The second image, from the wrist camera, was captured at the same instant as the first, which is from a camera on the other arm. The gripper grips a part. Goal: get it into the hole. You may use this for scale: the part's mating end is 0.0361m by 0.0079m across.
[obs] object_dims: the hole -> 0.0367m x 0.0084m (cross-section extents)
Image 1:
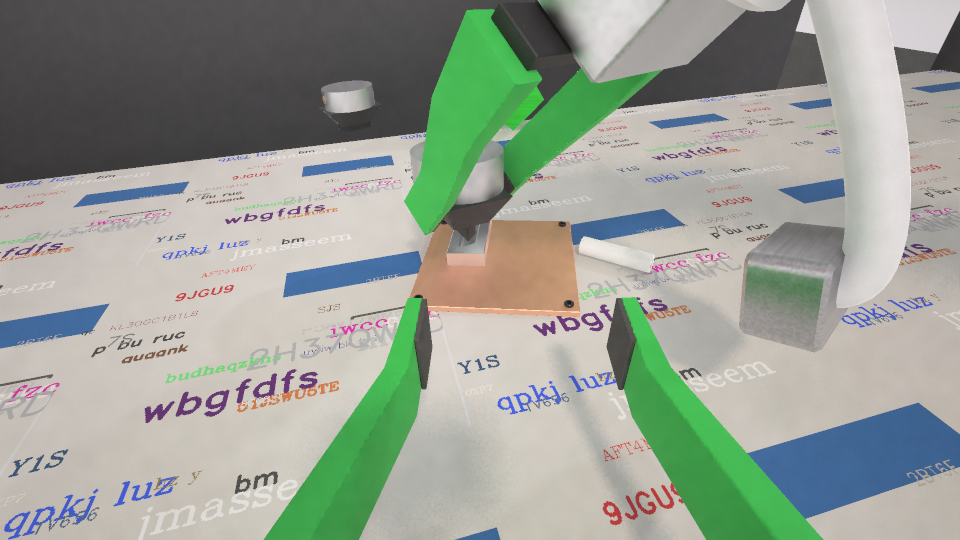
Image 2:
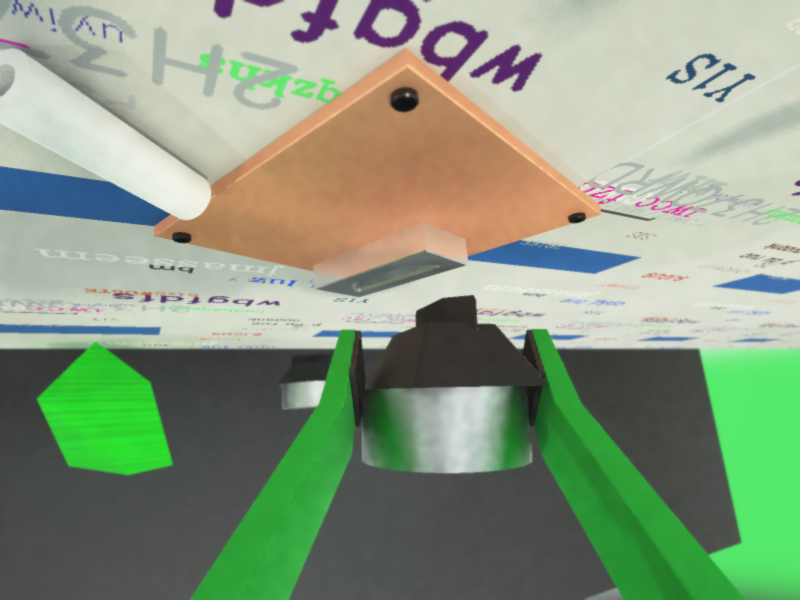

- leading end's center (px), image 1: [461, 227]
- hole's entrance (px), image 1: [470, 231]
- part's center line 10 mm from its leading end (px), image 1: [460, 211]
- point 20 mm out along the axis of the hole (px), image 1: [468, 202]
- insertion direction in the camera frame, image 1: [0.04, 0.82, 0.58]
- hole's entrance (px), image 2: [387, 277]
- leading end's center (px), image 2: [439, 305]
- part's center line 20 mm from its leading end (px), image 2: [441, 369]
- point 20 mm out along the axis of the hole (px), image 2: [391, 336]
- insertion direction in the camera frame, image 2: [-0.07, -0.97, 0.23]
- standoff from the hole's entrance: 13 mm
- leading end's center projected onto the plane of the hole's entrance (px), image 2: [435, 265]
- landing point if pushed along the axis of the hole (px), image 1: [462, 246]
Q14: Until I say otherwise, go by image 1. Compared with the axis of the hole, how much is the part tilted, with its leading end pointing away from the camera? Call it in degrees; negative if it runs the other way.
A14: -4.0
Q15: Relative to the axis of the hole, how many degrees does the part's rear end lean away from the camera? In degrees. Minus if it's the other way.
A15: +4.0
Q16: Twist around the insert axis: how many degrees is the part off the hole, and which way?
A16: 31.6°, counterclockwise
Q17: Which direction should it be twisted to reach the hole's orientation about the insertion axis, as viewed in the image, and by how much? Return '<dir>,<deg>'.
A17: clockwise,31.6
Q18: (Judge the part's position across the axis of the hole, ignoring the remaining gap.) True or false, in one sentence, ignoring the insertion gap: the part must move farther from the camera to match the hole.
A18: True, it must move farther from the camera.
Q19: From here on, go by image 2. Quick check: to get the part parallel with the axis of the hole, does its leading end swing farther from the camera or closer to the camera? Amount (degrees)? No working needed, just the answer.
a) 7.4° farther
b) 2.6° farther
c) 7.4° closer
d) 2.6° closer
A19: b
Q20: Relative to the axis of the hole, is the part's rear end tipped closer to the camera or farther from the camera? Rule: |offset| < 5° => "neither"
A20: neither
